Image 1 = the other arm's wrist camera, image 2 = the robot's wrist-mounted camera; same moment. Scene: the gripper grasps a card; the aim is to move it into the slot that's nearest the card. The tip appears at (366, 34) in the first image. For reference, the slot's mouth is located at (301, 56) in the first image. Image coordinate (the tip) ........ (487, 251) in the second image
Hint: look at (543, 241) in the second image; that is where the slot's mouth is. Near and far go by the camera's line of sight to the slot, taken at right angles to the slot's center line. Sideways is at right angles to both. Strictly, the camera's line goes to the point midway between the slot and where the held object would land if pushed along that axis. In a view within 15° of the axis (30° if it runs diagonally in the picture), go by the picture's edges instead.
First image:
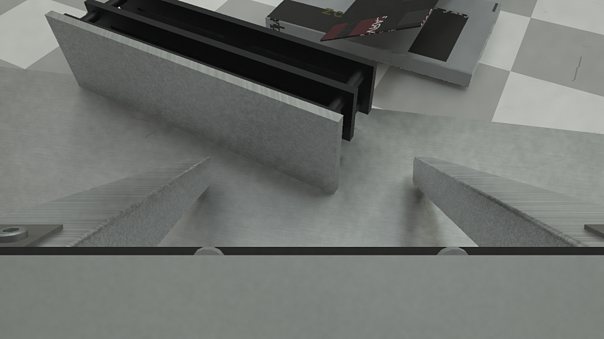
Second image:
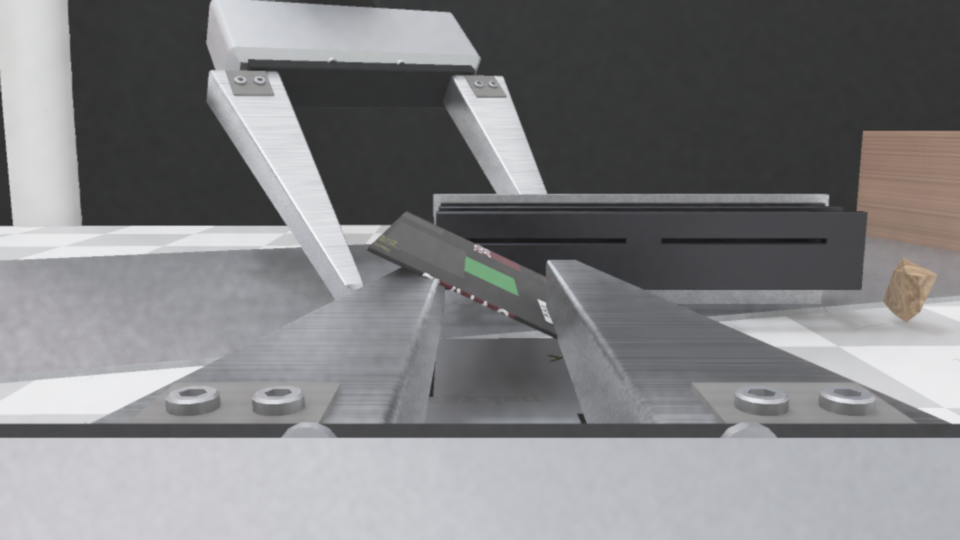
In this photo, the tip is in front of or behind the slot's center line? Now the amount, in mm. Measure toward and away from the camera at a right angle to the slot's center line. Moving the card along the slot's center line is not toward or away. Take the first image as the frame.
In front, 10.7 mm
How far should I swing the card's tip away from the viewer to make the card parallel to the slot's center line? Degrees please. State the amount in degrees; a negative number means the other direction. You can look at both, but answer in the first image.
-1
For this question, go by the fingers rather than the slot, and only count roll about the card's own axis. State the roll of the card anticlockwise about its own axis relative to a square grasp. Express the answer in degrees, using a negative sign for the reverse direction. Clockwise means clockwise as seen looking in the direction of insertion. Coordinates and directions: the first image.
-25
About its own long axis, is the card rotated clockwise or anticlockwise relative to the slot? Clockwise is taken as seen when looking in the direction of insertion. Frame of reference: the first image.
Clockwise
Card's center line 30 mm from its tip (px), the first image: (390, 3)
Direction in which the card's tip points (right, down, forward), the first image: [-0.49, 0.68, -0.56]
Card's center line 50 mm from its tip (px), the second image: (490, 278)
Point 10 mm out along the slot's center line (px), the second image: (546, 245)
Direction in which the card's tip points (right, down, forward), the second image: [0.00, -0.16, 0.99]
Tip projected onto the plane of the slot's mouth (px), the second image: (486, 238)
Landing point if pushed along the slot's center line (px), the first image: (339, 67)
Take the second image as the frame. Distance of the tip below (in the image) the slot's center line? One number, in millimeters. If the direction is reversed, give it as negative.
-0.9
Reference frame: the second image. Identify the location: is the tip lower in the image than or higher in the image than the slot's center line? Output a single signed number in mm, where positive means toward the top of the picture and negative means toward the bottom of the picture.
+0.9
